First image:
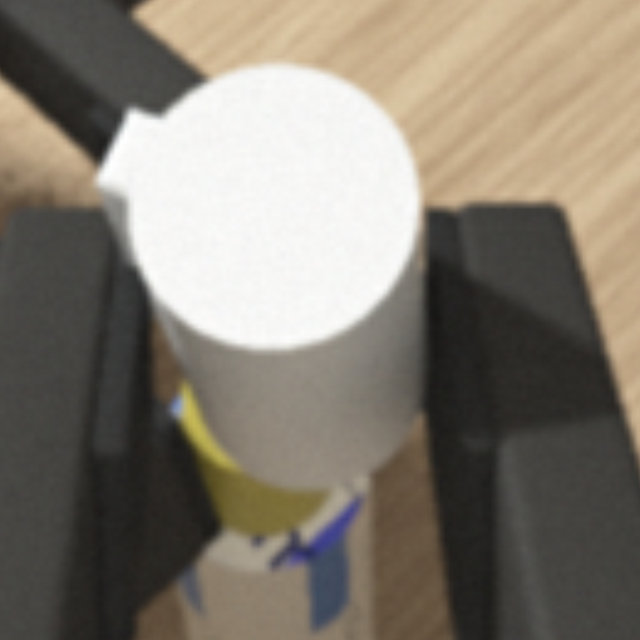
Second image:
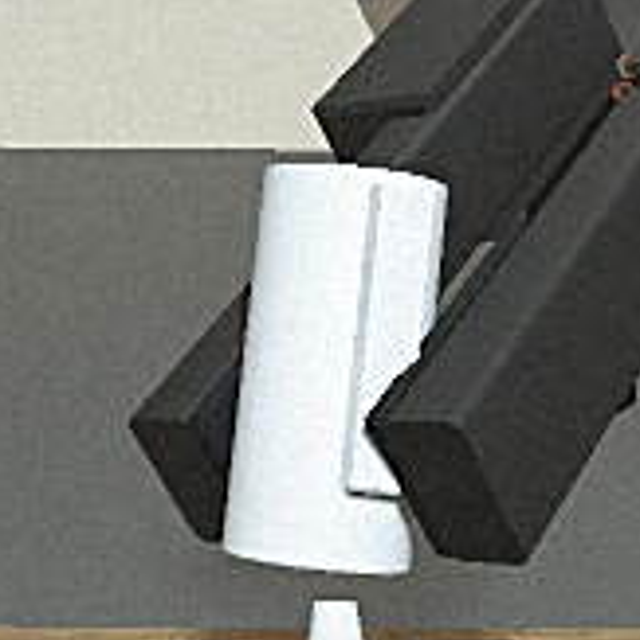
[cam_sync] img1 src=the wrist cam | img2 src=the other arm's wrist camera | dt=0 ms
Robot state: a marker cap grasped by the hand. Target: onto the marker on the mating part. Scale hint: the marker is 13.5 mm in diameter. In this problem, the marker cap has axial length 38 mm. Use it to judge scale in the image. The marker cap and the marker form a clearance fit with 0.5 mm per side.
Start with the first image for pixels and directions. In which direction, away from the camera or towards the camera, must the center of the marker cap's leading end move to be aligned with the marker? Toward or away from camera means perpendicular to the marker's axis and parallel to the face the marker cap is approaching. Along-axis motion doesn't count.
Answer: Away

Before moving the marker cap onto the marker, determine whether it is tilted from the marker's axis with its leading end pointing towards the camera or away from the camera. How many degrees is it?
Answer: 8° away

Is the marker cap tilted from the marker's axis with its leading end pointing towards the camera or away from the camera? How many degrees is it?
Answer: 8° away

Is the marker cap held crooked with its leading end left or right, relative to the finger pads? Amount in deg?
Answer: 4° right
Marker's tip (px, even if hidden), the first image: [250, 355]
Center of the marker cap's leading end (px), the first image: [309, 368]
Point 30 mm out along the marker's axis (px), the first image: [230, 172]
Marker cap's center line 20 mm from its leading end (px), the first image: [292, 288]
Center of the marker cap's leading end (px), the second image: [314, 561]
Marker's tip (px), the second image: [334, 604]
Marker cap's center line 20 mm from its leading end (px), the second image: [336, 356]
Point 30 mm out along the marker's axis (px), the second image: [331, 286]
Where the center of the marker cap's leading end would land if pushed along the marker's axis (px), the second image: [315, 595]
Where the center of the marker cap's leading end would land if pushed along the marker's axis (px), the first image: [310, 385]

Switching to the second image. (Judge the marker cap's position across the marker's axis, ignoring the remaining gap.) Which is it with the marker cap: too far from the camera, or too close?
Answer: Too far from the camera, 5.1 mm.

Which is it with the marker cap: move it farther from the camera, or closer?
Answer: Move it closer to the camera, 5.1 mm.
